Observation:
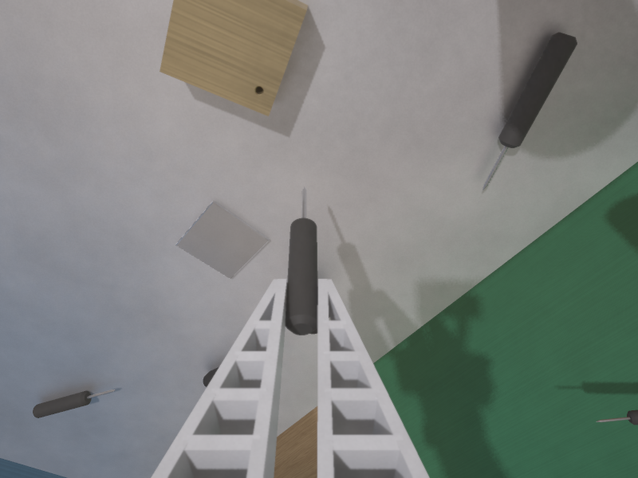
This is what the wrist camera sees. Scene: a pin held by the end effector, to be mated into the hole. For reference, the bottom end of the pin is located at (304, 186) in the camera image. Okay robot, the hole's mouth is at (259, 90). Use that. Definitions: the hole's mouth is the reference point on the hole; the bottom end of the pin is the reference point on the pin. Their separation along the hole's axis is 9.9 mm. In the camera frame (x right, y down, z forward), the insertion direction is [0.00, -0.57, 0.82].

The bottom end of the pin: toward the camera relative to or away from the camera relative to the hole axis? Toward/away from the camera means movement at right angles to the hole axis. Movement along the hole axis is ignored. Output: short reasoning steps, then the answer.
Tip at (304, 186), hole at (259, 90)
Gap along the axis ≈ 9.9 mm
Pushed straight in, it lands at (305, 177)
Its miss has a component of 74.2 px away from the camera
Scale that way ≈ 2.11 px/mm
Offset = 74.2 / 2.11 = 35.2 mm
Answer: away
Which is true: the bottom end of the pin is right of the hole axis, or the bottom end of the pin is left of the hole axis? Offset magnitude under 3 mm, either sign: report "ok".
right
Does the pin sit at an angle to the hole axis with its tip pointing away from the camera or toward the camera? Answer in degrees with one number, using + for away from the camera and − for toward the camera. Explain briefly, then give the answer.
If it were straight, the pin would be seen about 28° from end-on
It's seen about 37° from end-on
Its back end leans 37 - 28 = 9° away from the camera, so its tip points toward the camera
Answer: -9
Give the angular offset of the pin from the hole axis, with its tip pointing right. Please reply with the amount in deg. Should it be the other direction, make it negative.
-3
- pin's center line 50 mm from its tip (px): (302, 267)
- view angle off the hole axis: 17°
